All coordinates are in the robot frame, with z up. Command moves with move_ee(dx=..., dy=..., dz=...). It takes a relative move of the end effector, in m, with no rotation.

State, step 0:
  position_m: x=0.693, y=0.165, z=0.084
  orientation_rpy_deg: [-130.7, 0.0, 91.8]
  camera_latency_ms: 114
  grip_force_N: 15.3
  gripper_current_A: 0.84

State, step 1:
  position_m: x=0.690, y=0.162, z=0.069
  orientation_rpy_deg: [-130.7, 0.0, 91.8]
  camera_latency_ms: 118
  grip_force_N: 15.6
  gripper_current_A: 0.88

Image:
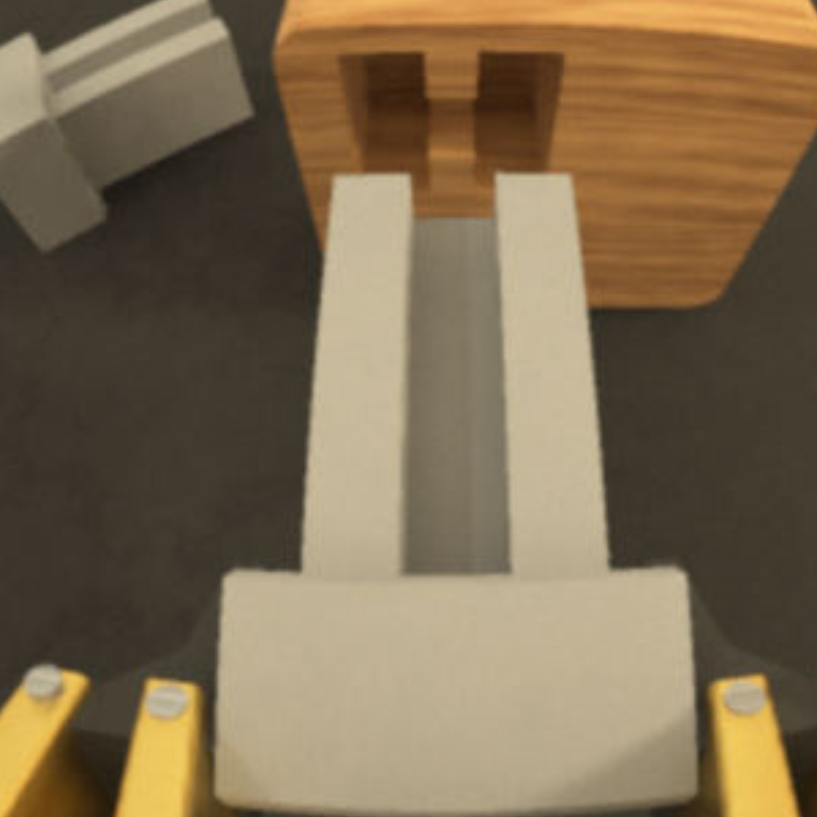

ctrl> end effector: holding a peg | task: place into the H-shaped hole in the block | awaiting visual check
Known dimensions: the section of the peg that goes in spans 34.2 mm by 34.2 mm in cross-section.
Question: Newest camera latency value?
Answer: 118 ms
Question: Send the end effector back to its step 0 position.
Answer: move_ee(dx=0.003, dy=0.003, dz=0.015)
